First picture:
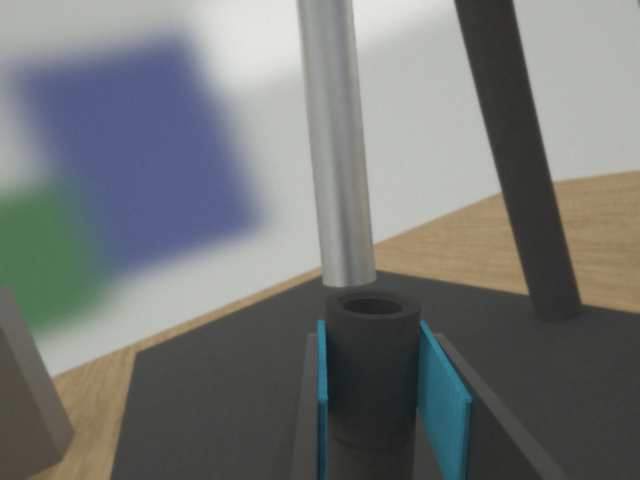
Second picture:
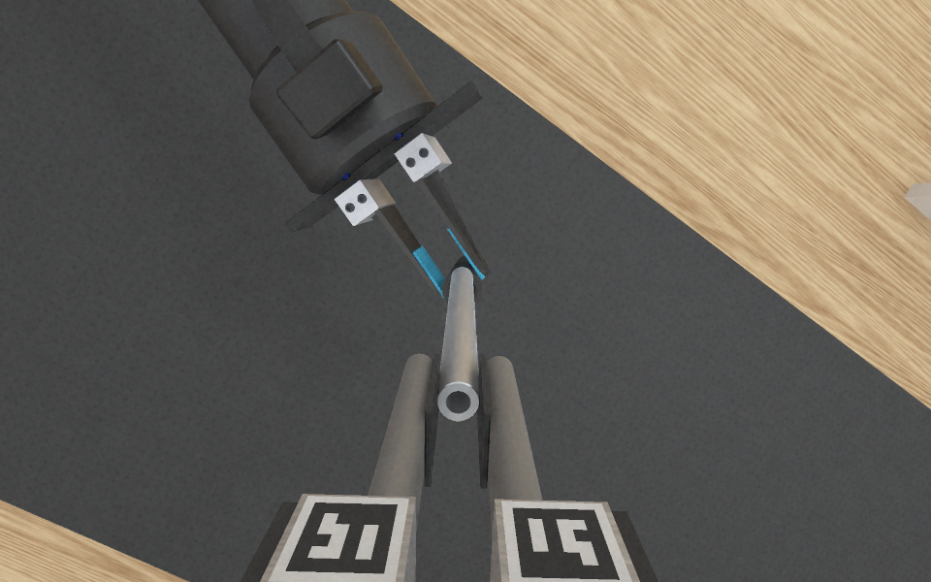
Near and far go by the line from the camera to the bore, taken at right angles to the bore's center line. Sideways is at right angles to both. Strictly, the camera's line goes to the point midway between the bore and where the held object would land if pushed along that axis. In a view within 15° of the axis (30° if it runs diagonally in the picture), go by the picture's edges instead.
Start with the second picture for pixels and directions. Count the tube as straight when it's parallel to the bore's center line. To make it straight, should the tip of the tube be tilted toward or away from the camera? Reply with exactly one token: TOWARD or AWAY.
TOWARD

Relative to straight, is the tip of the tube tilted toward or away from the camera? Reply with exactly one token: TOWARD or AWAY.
AWAY

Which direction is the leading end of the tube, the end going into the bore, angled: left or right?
left

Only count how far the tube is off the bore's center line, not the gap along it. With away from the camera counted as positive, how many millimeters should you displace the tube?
8.3 mm

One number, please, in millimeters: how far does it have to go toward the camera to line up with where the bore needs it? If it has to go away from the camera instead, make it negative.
-8.3 mm
